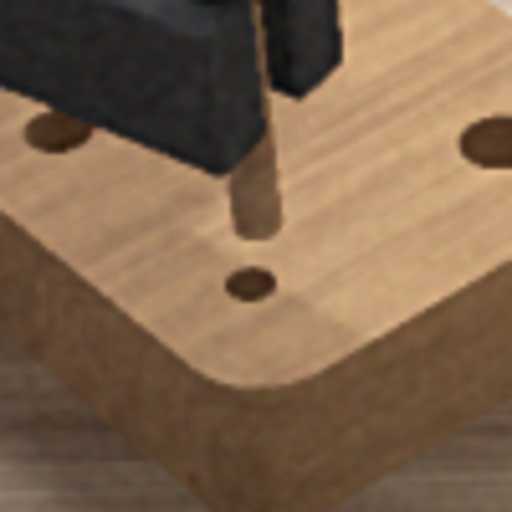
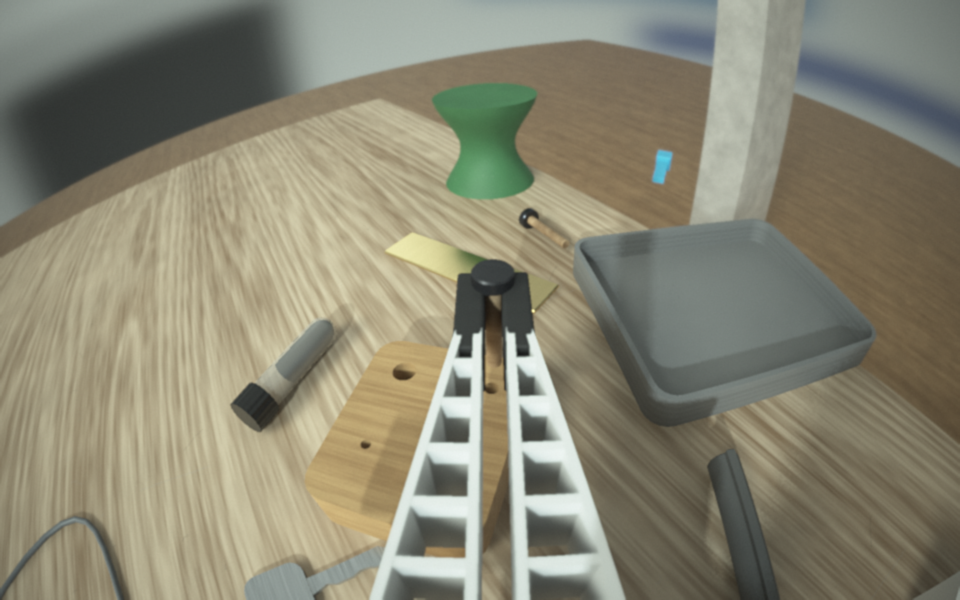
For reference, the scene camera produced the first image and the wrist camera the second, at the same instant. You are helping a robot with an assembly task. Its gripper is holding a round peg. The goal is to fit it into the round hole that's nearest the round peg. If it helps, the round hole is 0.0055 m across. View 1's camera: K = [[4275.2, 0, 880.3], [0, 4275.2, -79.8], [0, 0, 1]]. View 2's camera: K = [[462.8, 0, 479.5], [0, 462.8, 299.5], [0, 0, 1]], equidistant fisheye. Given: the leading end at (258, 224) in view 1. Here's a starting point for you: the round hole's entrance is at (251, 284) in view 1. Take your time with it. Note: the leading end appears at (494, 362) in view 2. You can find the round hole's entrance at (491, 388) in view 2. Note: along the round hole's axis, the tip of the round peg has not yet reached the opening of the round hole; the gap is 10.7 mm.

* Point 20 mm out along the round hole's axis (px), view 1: (238, 137)
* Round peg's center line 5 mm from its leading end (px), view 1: (254, 188)
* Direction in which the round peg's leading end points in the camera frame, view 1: [-0.01, 0.78, 0.63]
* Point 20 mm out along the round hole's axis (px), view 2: (488, 349)
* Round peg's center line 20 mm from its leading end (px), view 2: (493, 318)
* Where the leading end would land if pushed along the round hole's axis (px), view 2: (495, 382)
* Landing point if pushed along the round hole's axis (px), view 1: (264, 301)
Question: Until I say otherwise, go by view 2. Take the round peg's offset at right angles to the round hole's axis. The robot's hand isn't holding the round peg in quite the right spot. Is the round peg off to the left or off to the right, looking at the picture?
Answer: It's off to the right.
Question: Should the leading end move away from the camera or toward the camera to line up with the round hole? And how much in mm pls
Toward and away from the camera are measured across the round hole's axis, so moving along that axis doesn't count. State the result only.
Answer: 2.7 mm toward
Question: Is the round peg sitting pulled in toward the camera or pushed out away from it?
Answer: Pushed out away from the camera, 2.7 mm.
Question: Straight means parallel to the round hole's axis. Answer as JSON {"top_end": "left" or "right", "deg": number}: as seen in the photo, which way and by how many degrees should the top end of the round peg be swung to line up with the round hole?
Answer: {"top_end": "left", "deg": 2}
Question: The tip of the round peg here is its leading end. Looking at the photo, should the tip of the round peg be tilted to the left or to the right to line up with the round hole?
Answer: To the right.
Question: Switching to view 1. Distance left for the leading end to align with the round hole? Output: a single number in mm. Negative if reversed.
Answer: 1.2
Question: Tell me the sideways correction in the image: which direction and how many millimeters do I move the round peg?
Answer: Left, 1.2 mm
